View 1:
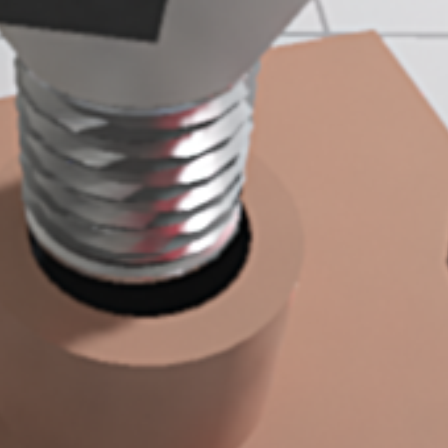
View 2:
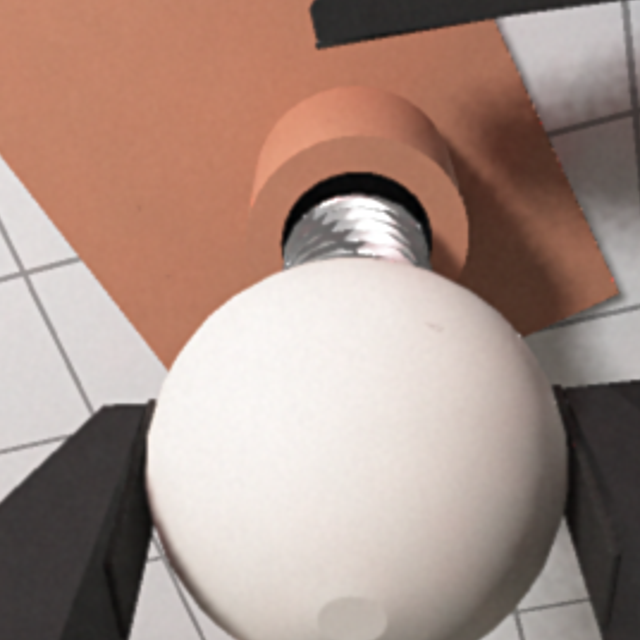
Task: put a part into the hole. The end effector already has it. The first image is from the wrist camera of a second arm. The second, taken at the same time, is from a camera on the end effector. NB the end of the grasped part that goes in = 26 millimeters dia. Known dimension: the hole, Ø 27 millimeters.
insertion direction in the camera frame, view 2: [0.04, -0.56, 0.83]

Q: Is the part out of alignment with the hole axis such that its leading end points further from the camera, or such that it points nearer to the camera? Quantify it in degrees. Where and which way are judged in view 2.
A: nearer, 1°
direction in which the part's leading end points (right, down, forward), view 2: [0.06, -0.58, 0.81]
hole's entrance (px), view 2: (356, 244)
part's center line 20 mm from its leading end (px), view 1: (135, 70)
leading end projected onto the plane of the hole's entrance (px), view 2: (356, 250)
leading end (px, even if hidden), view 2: (356, 259)
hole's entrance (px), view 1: (140, 228)
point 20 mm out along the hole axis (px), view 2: (359, 297)
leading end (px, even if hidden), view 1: (131, 204)
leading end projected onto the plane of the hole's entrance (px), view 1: (130, 226)

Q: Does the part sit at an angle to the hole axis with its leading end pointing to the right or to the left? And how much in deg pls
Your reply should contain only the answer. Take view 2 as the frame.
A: right, 2°

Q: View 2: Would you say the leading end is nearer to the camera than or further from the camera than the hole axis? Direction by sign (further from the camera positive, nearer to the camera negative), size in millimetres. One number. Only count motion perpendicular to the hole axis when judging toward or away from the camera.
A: 1
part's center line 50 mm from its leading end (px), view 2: (354, 430)
